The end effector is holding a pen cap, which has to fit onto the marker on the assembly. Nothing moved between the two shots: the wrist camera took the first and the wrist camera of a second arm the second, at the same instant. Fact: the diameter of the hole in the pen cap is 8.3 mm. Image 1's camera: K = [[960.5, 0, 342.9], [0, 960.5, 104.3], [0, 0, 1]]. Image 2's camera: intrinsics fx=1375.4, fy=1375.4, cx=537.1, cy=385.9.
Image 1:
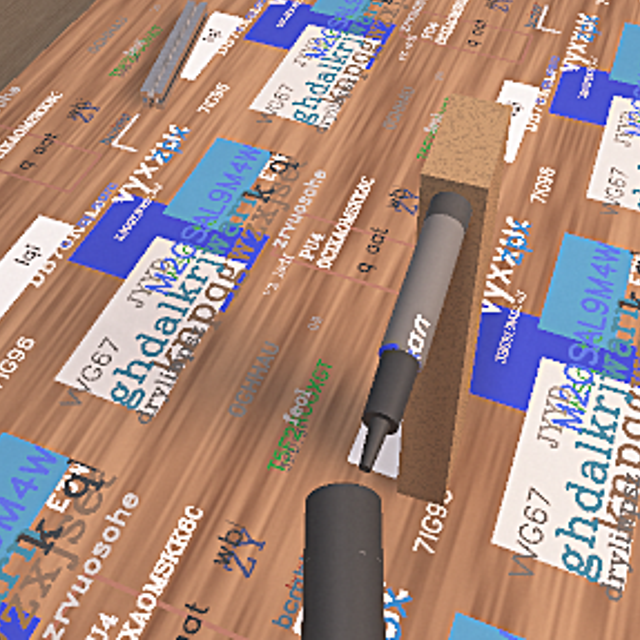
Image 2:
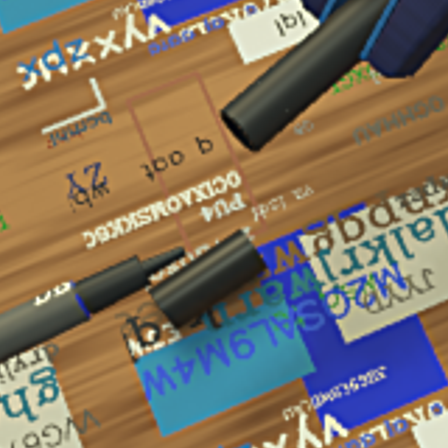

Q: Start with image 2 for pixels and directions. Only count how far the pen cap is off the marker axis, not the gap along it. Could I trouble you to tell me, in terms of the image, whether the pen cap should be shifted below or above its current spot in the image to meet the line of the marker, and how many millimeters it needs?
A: Below, 16.3 mm
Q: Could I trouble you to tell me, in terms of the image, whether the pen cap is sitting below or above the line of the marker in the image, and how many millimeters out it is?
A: Above, 16.3 mm
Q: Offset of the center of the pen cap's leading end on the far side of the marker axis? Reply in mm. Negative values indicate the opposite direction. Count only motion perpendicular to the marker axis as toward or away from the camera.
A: -23.0
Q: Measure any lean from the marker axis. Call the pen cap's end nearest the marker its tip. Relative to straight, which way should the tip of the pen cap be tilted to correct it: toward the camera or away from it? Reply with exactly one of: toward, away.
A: away
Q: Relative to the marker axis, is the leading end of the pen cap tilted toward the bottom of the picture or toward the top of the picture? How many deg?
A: down, 15°
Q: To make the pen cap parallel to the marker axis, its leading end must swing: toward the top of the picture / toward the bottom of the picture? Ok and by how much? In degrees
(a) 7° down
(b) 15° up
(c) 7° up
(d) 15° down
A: b
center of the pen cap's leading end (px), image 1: x=343, y=500
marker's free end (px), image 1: x=364, y=468
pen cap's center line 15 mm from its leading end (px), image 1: x=343, y=615
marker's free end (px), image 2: x=184, y=250
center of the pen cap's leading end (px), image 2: x=237, y=132
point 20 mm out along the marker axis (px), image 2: x=271, y=208
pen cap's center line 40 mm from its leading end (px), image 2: x=386, y=3
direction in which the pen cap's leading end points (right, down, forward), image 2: [-0.69, 0.69, -0.23]
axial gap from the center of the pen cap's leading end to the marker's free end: 20.3 mm
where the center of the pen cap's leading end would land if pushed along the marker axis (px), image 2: x=140, y=178
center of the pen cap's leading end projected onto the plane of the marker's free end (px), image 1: x=384, y=379
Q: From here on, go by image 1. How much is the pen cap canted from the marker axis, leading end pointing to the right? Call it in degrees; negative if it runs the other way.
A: -18
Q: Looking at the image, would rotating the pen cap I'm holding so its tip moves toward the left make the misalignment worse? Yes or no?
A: Yes
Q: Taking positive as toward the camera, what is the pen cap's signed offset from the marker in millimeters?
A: +28.1 mm
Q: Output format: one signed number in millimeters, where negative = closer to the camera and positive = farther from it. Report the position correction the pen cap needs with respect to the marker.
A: 28.1
